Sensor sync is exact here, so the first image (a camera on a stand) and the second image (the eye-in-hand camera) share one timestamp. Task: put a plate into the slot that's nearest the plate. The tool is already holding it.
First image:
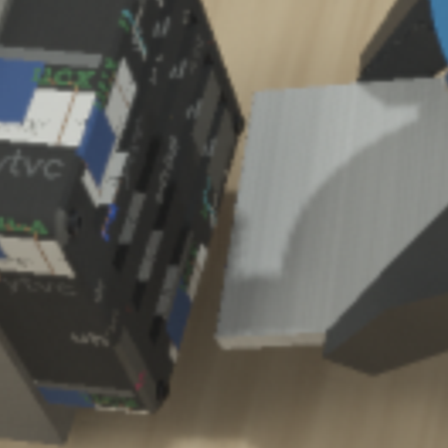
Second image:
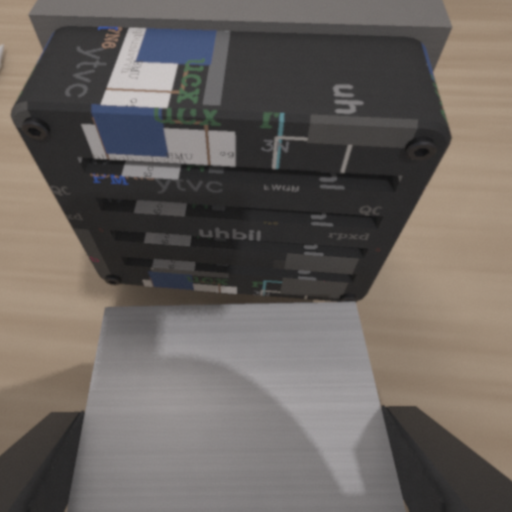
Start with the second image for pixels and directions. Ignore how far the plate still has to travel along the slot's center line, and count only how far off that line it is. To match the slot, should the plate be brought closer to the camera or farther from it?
Farther
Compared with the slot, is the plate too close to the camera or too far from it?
Too close
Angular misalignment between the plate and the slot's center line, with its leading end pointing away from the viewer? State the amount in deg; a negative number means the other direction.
7
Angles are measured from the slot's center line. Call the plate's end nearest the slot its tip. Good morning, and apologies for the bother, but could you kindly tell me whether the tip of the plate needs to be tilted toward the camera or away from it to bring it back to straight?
Toward
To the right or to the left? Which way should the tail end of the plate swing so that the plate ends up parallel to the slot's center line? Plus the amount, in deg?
6° left
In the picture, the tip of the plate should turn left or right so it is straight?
right
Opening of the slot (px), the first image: (189, 213)
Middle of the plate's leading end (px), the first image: (238, 216)
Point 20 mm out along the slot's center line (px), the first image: (276, 222)
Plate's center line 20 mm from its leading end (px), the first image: (325, 210)
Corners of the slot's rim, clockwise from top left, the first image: (221, 87), (227, 102), (155, 347), (148, 334)
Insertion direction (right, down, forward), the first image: [-0.99, -0.09, 0.14]
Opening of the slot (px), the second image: (236, 269)
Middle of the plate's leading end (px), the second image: (229, 308)
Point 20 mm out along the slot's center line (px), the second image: (230, 343)
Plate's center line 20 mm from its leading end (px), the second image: (231, 391)
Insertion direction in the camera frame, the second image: [0.10, -0.77, 0.63]
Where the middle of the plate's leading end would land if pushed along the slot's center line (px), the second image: (233, 266)
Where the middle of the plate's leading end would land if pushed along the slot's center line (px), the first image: (186, 211)
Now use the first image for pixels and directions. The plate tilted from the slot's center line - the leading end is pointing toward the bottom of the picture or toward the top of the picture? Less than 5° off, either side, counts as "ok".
Down
